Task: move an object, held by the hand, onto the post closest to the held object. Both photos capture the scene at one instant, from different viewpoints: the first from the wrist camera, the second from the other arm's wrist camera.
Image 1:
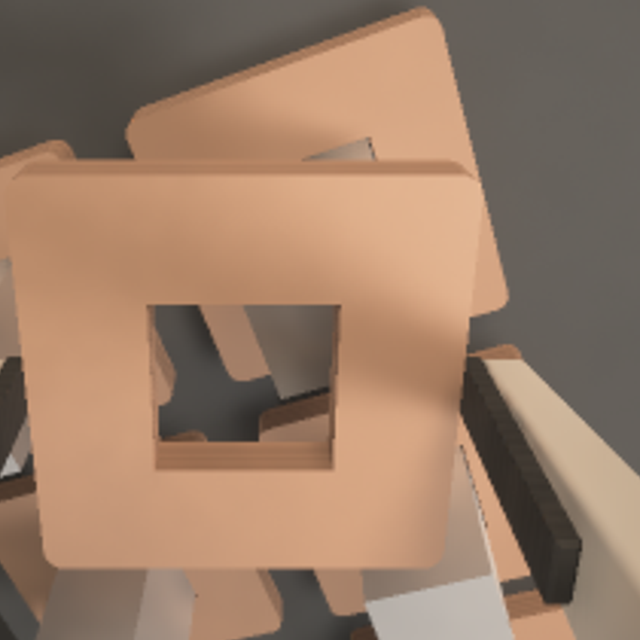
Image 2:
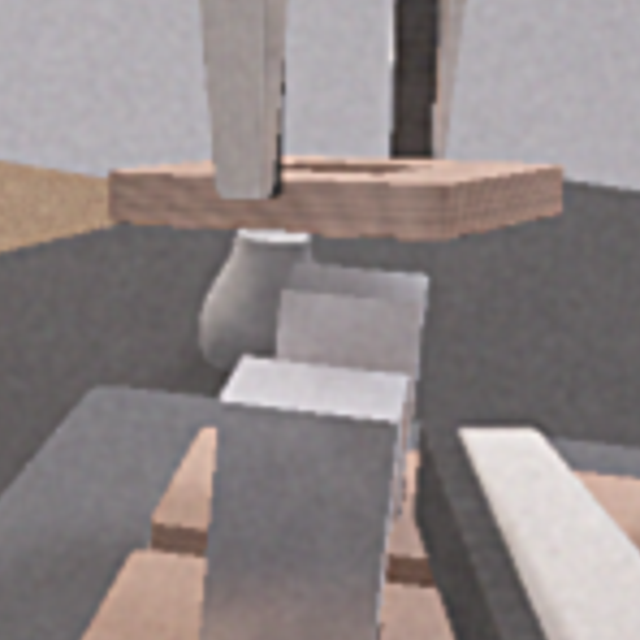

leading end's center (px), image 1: [243, 365]
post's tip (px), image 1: [329, 316]
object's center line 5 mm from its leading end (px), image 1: [243, 383]
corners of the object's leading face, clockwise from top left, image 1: [16, 159], [470, 159], [431, 535], [55, 535]
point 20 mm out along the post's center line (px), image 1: [334, 397]
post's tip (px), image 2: [357, 282]
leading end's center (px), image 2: [340, 217]
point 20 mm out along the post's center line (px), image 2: [371, 153]
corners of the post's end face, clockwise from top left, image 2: [297, 262], [428, 276], [422, 304], [281, 289]
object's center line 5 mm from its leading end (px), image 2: [341, 182]
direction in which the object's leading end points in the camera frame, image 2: [0.00, 0.98, 0.21]
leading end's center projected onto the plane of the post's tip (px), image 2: [332, 295]
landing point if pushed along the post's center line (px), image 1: [248, 320]
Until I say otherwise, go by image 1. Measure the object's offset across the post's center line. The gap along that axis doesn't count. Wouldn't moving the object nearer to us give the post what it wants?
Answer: Yes
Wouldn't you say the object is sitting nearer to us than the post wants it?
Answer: No
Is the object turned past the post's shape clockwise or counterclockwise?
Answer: clockwise
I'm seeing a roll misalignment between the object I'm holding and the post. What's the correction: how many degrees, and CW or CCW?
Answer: 20° CCW
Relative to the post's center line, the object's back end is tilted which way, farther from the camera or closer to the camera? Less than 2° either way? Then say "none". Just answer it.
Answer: closer
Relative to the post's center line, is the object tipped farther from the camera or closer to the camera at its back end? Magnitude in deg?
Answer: closer, 6°
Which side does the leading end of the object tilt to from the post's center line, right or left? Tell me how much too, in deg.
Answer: left, 3°
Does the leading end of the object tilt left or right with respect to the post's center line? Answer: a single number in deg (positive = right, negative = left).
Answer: -3
